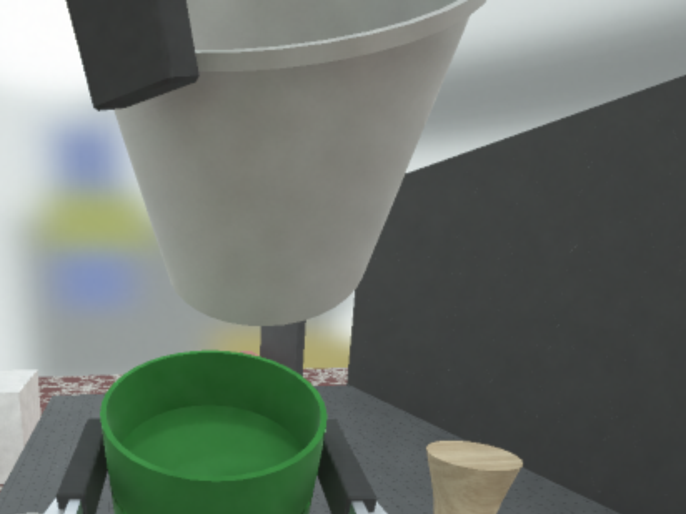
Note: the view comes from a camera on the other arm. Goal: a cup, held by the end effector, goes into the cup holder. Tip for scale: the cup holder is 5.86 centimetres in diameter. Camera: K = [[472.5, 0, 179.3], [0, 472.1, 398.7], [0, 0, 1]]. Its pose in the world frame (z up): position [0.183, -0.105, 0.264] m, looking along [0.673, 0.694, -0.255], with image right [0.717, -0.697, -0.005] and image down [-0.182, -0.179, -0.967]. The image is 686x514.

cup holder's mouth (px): (212, 403)
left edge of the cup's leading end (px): (168, 261)
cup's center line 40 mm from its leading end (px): (269, 71)
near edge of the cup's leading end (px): (265, 326)
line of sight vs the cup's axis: 54°
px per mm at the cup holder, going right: 3.6
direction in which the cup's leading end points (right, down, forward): [0.11, 0.60, 0.79]
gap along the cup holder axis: 38 mm
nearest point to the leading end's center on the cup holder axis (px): (214, 269)
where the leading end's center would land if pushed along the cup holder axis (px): (253, 387)
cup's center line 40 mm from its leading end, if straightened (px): (279, 57)
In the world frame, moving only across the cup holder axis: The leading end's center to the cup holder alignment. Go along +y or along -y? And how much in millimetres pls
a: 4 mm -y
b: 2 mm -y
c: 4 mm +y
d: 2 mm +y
c
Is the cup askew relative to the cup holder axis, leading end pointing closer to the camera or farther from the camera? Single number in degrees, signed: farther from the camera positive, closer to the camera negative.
19
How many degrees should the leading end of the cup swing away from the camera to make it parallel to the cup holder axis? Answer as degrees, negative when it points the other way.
-19
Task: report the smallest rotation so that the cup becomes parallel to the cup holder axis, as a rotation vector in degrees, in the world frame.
[-9, 17, 2]
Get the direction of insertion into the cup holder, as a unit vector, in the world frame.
[0.24, 0.23, -0.94]
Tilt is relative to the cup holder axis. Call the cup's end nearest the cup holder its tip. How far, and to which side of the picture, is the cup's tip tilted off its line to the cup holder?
3° to the right
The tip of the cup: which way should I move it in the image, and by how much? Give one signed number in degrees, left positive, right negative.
3°
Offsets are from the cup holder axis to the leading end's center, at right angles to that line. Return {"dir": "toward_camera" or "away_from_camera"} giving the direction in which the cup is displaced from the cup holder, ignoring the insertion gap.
{"dir": "away_from_camera"}
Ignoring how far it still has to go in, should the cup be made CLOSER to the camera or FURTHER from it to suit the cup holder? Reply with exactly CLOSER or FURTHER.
CLOSER
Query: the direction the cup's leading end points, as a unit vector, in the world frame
[0.50, 0.36, -0.79]
